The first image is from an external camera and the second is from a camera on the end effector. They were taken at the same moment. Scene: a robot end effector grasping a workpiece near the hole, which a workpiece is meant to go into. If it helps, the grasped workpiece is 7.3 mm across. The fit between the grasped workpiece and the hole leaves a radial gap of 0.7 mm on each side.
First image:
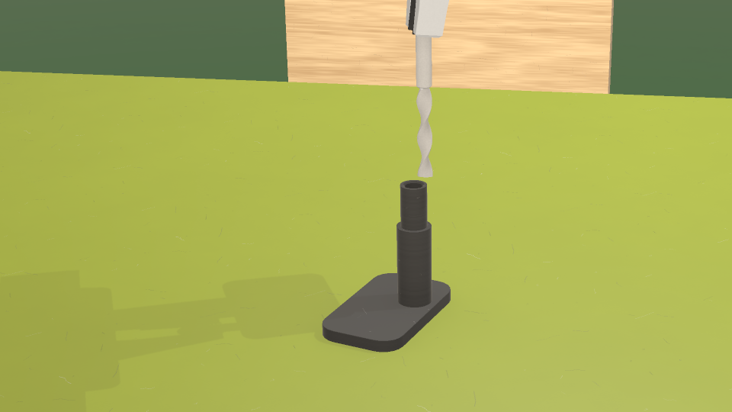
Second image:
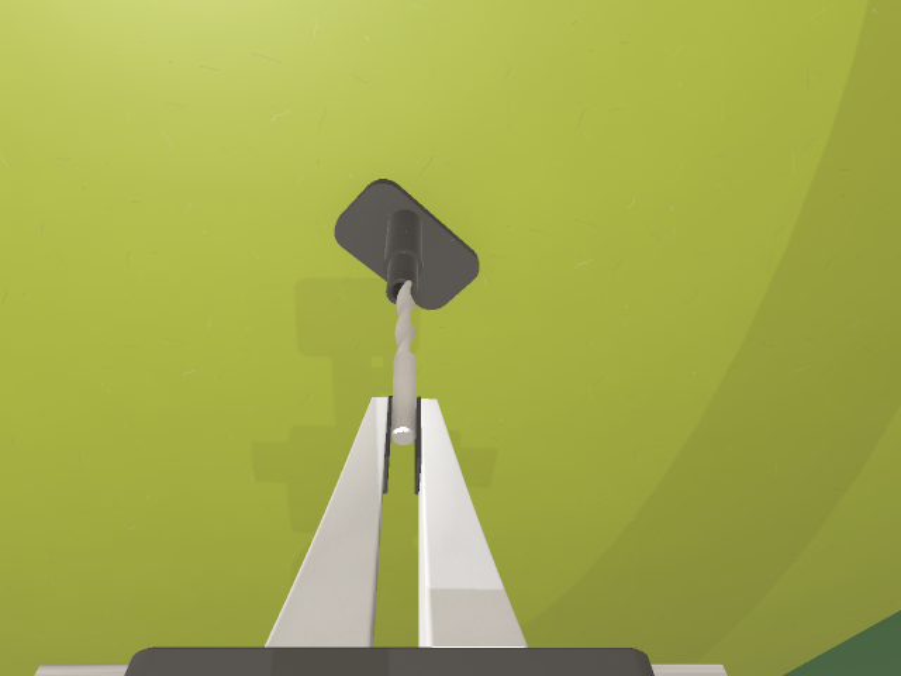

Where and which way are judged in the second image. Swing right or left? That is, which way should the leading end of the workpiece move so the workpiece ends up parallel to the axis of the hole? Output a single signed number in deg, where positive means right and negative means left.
+1

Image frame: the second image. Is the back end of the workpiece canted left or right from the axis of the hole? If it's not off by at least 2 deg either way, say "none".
none

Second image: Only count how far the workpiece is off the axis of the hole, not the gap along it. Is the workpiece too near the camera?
Yes

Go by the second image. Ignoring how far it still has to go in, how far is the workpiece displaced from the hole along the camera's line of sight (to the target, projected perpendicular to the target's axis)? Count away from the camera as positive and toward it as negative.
-5.3 mm

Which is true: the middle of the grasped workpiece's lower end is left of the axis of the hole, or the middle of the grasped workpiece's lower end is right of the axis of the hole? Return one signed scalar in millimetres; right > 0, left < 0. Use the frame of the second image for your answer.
+1.7

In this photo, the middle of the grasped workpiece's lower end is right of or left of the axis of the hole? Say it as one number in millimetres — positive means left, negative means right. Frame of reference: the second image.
-1.7
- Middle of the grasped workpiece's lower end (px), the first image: x=425, y=176
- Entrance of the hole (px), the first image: x=413, y=184
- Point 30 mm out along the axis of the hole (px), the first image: x=413, y=125
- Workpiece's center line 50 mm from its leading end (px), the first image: x=423, y=75
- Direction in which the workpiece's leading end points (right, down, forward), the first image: [0.03, 0.92, 0.38]
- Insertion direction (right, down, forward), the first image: [0.02, 0.93, 0.37]
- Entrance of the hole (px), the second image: x=402, y=292
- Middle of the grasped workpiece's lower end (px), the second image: x=406, y=287
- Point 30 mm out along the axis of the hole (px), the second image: x=399, y=336
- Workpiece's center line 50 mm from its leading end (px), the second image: x=404, y=369
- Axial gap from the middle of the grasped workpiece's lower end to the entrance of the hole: 4.5 mm
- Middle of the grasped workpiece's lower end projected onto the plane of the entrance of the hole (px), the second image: x=406, y=281
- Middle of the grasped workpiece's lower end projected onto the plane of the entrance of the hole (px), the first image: x=425, y=184

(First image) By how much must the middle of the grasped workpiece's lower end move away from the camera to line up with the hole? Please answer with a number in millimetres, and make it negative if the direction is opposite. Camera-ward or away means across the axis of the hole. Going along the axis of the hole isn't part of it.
+0.3

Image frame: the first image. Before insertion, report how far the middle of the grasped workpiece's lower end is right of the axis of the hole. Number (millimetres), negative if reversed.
+5.6
